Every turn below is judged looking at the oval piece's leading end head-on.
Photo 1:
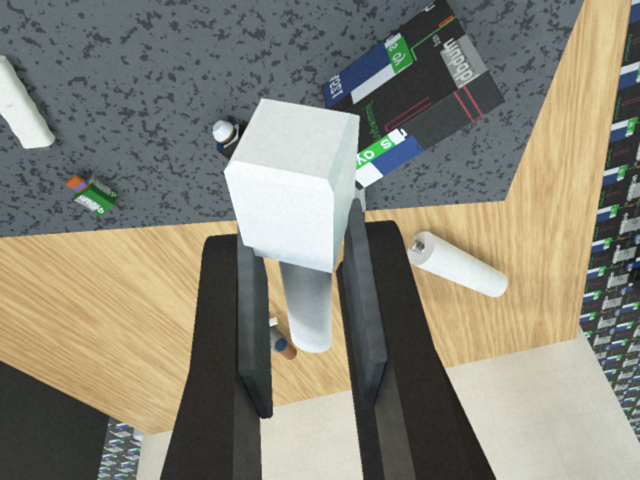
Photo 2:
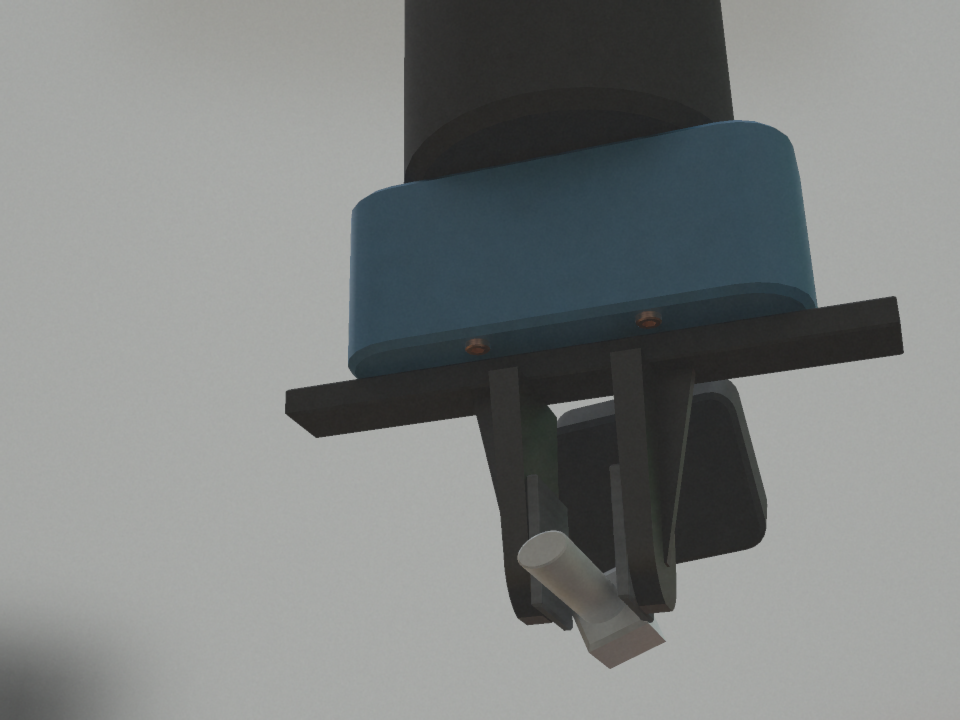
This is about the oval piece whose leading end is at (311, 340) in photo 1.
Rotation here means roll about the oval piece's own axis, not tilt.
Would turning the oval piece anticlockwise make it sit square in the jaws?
no
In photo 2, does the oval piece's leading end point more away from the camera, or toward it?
toward
